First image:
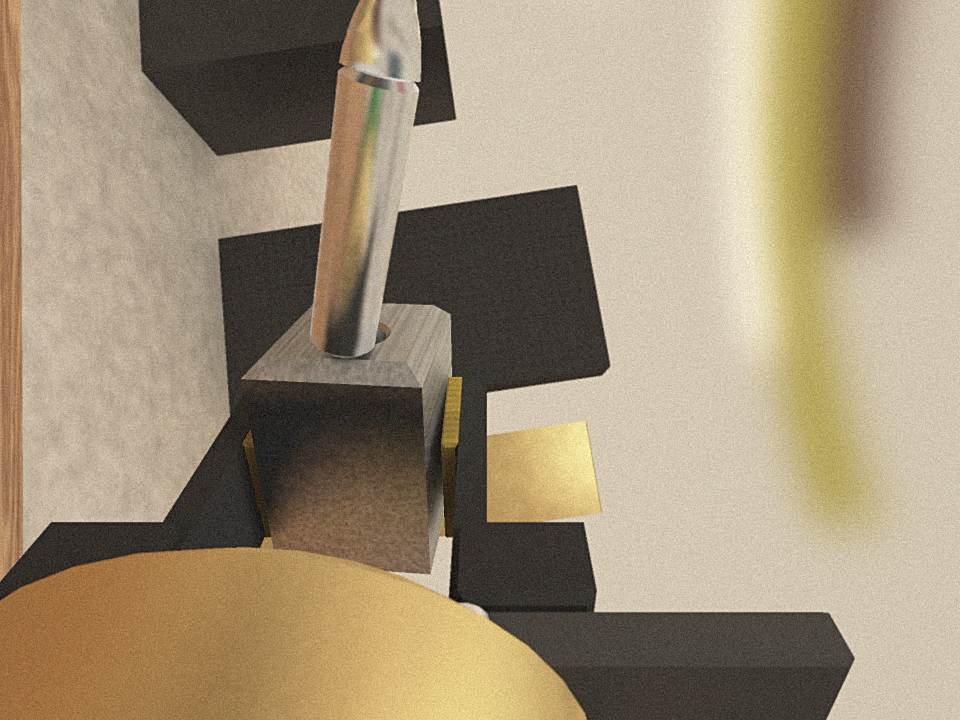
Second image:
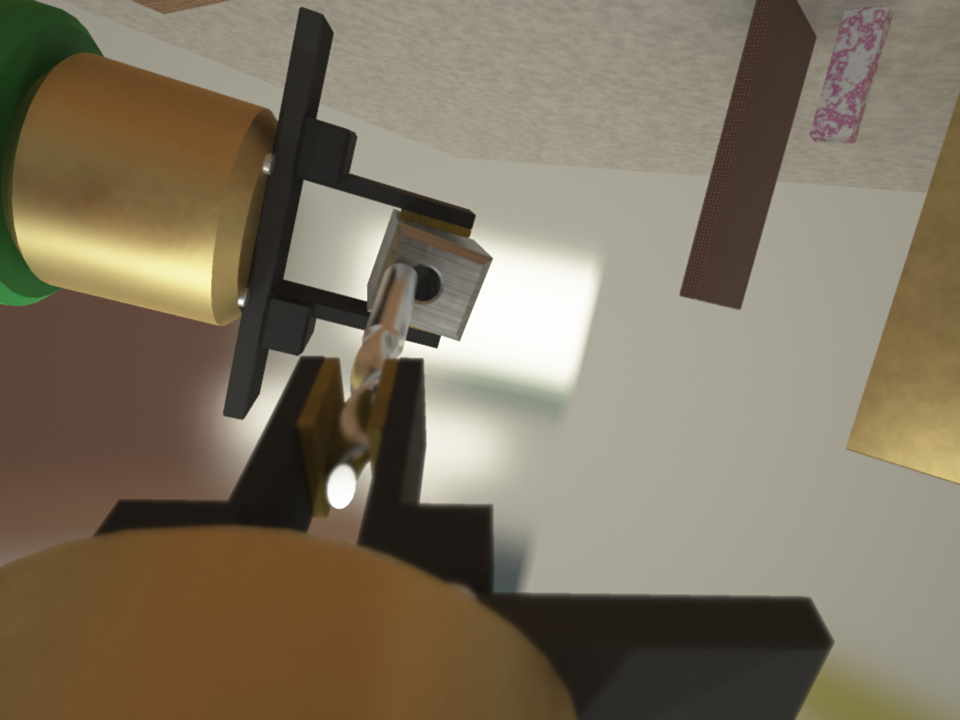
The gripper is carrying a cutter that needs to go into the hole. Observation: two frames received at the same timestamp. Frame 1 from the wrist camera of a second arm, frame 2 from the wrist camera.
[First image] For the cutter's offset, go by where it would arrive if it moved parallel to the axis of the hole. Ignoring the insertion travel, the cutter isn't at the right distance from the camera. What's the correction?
Move it farther from the camera.
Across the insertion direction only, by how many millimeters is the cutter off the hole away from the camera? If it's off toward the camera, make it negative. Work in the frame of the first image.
-5.5 mm
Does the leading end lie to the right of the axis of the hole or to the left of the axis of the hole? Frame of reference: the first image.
left
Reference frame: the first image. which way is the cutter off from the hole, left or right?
left
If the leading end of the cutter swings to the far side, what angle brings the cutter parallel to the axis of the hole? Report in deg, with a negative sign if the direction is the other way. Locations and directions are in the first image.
-9
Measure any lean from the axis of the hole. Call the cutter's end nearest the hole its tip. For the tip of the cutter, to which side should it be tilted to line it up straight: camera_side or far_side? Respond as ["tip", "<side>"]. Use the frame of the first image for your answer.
["tip", "camera_side"]
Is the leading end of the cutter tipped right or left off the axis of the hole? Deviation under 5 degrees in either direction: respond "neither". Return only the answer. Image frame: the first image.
left
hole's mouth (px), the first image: (353, 333)
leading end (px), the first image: (342, 343)
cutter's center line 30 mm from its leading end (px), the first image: (374, 112)
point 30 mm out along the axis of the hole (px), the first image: (331, 106)
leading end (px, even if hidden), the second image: (401, 278)
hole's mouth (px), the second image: (423, 284)
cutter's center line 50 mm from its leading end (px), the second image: (369, 388)
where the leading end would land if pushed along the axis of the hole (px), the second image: (401, 277)
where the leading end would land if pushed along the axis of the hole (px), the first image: (342, 350)
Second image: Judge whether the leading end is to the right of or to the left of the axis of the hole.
left
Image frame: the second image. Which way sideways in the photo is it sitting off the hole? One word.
left
